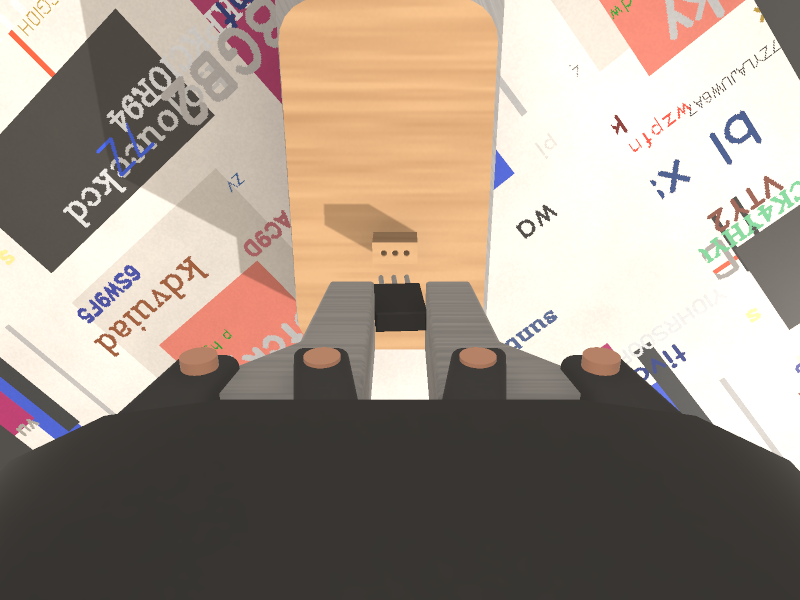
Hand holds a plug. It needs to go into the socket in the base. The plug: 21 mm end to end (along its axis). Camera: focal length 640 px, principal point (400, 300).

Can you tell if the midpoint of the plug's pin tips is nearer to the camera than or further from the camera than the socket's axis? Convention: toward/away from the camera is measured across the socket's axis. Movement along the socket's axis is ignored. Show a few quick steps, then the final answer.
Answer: Leading end at (393, 277), socket at (394, 253)
Gap along the axis ≈ 16.8 mm
Pushed straight in, it lands at (394, 249)
Its miss has a component of 3.2 px nearer to the camera
Scale that way ≈ 4.27 px/mm
Offset = 3.2 / 4.27 = 0.7 mm
=> Nearer
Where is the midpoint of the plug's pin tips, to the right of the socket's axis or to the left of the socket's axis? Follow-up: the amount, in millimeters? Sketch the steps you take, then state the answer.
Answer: Leading end at (393, 277), socket at (394, 253)
Gap along the axis ≈ 16.8 mm
Pushed straight in, it lands at (394, 249)
Its miss has a component of 0.6 px to the left
Scale that way ≈ 4.5 px/mm
Offset = 0.6 / 4.5 = 0.1 mm
=> 0.1 mm left
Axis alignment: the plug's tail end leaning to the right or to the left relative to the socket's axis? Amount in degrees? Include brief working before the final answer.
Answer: Leading end at (393, 277)
20 mm back along its center line: (400, 319)
If it were straight, that would be at (392, 319)
The difference has a component of 8.1 px to the right
At about 5.91 px/mm, that's 8.1 / 5.91 = 1.4 mm
Its tail end leans asin(1.4 / 20) = 4° that way, so its leading end points to the left
=> 4 degrees right
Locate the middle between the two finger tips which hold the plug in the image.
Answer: (400, 316)
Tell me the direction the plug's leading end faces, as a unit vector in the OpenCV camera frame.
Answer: [-0.07, -0.39, 0.92]
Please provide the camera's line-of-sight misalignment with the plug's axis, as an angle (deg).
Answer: 21
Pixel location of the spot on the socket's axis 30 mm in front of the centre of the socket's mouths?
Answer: (393, 307)
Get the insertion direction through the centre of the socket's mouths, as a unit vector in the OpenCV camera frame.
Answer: [0.00, -0.39, 0.92]
